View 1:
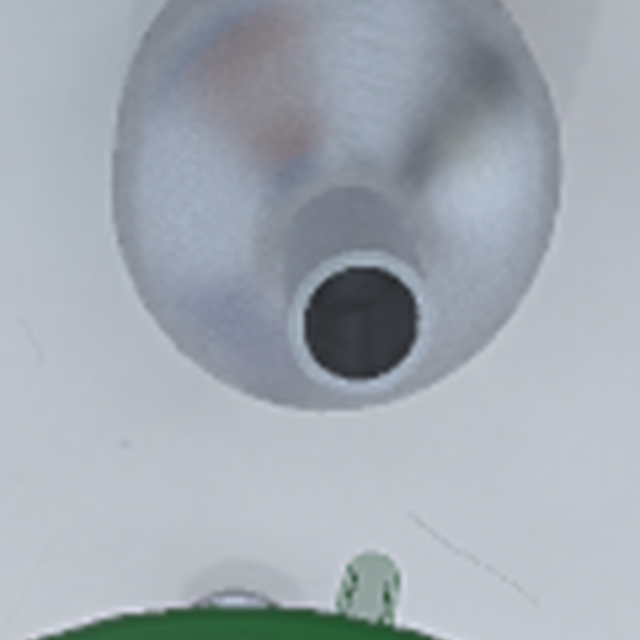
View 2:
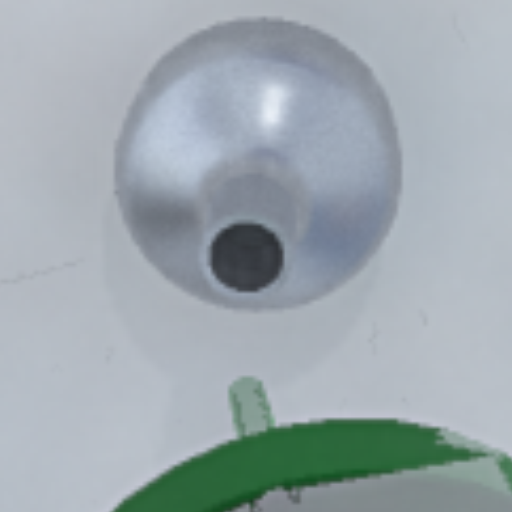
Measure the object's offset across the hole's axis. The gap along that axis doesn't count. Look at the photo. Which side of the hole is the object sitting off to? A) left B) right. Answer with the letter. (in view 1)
A

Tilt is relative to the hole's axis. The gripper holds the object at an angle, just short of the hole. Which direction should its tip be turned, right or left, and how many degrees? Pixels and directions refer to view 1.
Left, 9 degrees

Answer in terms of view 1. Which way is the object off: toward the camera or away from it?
Away from the camera, 0.9 mm.
